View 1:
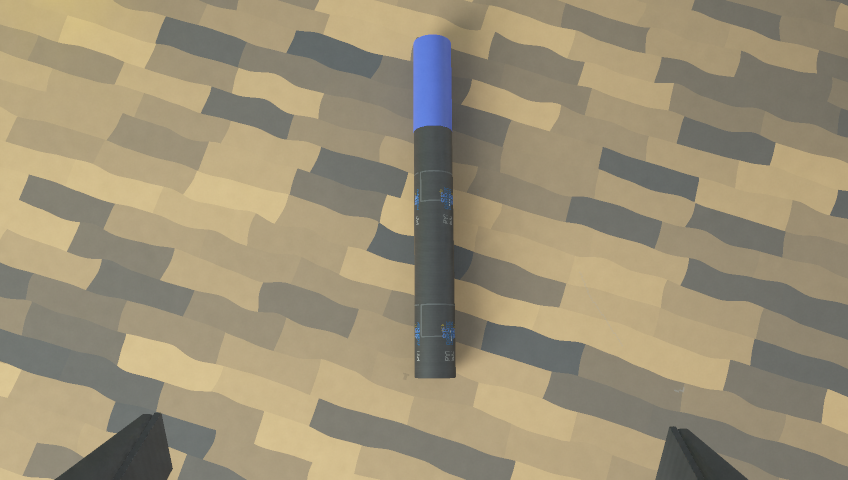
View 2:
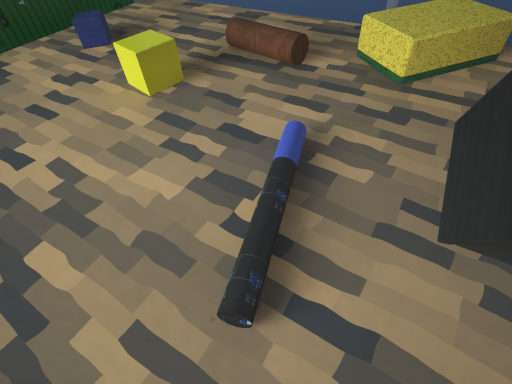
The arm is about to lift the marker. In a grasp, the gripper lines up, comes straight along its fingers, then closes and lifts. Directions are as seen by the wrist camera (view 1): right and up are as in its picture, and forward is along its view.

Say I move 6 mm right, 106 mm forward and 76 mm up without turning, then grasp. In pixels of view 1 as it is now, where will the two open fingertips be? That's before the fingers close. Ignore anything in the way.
(302, 151) and (564, 159)

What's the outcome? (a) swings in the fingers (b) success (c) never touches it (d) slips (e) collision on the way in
c
